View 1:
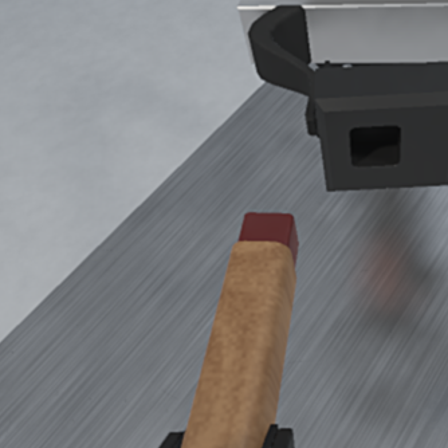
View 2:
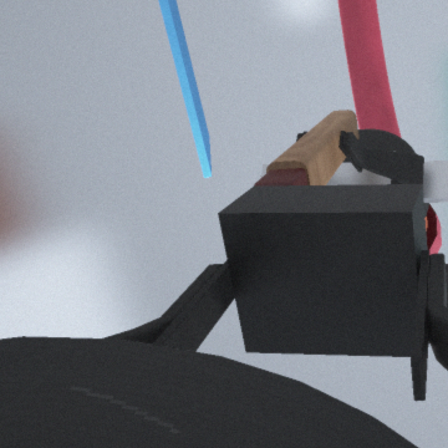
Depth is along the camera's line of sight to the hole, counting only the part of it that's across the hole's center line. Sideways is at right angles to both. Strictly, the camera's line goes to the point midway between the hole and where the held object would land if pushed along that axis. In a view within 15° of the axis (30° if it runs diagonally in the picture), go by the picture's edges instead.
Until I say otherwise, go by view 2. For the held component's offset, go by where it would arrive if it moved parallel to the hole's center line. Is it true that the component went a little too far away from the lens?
Yes
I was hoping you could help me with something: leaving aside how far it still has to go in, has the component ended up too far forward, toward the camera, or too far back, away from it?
back
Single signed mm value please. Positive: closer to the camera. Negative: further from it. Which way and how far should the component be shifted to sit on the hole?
17.9
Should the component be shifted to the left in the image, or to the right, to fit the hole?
It should be shifted to the right.
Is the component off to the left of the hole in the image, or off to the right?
It's off to the left.
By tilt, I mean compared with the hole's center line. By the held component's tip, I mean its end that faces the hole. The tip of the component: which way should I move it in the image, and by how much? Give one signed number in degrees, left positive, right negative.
3°
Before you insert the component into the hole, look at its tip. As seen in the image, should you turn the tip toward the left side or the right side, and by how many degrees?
The left side, 3 degrees
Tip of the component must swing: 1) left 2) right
1
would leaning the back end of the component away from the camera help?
no
